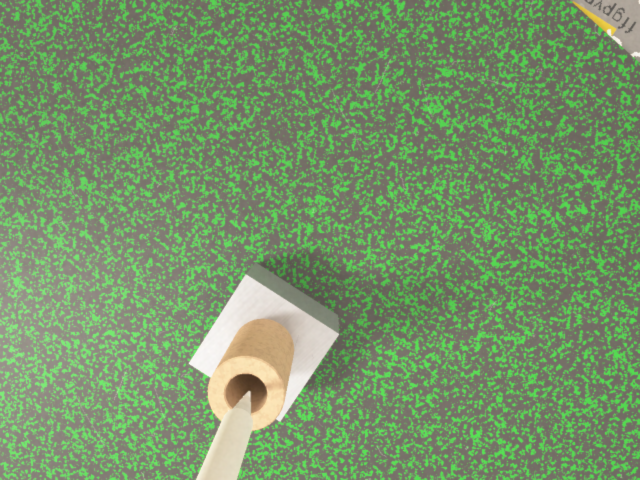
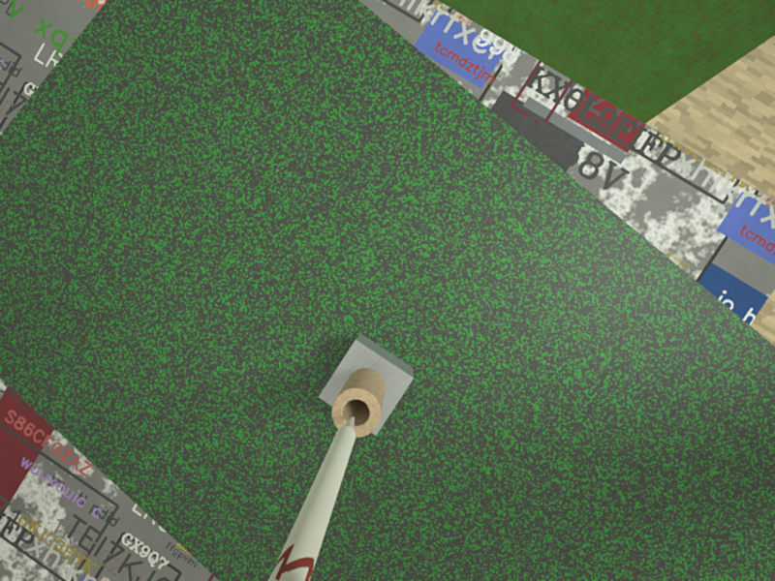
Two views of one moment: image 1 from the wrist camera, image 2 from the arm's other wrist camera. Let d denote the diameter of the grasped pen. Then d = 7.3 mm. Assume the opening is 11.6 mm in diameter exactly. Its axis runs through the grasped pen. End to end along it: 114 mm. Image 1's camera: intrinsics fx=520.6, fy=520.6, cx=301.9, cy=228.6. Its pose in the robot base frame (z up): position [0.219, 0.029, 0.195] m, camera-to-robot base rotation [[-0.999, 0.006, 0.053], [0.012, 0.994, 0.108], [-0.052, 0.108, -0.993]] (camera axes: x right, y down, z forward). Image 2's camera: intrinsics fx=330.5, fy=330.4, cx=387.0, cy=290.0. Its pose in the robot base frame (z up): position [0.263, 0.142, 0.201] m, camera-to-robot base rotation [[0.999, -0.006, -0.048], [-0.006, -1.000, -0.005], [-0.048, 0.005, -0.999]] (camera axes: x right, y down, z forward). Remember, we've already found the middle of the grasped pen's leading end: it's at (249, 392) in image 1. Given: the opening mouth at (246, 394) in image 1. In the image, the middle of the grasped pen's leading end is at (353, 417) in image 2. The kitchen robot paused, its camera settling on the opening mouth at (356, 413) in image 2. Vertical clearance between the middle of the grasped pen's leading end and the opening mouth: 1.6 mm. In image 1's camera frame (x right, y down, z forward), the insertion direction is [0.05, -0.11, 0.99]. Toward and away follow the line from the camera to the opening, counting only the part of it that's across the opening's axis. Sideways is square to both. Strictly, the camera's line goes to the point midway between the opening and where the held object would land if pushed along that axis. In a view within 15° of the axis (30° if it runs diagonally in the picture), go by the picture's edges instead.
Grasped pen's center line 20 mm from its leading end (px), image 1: (235, 428)
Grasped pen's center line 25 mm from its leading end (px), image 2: (342, 445)
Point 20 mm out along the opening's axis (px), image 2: (348, 433)
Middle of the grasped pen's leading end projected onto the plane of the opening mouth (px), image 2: (353, 416)
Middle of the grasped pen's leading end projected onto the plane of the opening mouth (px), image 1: (250, 389)

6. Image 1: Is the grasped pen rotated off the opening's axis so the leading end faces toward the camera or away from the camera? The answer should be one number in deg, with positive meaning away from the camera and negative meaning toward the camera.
0

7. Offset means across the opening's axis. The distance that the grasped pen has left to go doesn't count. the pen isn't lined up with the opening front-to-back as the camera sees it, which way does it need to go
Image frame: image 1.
back, away from the camera

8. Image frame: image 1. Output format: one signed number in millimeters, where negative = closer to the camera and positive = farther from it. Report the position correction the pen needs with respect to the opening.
2

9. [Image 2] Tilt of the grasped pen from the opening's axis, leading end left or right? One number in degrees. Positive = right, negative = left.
0
